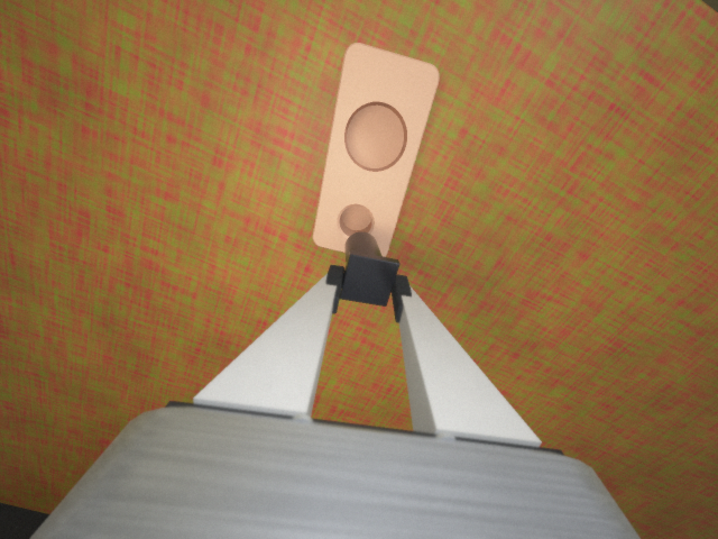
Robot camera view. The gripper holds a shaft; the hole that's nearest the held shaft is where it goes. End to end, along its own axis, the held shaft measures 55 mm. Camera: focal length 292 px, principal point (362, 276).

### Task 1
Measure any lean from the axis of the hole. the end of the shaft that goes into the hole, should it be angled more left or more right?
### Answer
right

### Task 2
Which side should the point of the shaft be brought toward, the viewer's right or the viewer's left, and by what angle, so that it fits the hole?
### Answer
The viewer's right, 6°

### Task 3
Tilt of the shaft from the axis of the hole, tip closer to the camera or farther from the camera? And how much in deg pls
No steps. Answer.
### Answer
0°

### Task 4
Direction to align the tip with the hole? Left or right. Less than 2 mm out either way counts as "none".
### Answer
left

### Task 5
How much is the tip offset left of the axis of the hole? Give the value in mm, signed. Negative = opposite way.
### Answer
-6.6

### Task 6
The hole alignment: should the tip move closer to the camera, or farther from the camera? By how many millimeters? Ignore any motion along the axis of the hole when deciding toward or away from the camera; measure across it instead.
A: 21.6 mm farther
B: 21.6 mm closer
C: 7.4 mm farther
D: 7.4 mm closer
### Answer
D

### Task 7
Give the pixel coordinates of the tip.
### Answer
(361, 247)

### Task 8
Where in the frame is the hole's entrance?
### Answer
(355, 223)

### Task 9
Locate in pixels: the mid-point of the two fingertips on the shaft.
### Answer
(367, 277)

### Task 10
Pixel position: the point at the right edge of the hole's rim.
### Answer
(371, 225)

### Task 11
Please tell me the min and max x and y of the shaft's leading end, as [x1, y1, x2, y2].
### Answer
[344, 231, 377, 262]

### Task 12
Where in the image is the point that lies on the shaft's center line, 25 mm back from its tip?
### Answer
(364, 261)

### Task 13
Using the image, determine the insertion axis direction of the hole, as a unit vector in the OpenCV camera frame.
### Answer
[0.02, -0.43, 0.90]

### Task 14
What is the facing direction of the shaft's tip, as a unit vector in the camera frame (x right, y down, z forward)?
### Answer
[-0.08, -0.44, 0.89]

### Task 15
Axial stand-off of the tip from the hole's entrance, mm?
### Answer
Can't tell exactly at this size: probably 21 to 47 mm. A closer look would settle it.

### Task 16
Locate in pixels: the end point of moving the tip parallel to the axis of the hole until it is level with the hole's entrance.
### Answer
(362, 232)

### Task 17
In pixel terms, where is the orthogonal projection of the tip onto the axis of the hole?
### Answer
(353, 236)
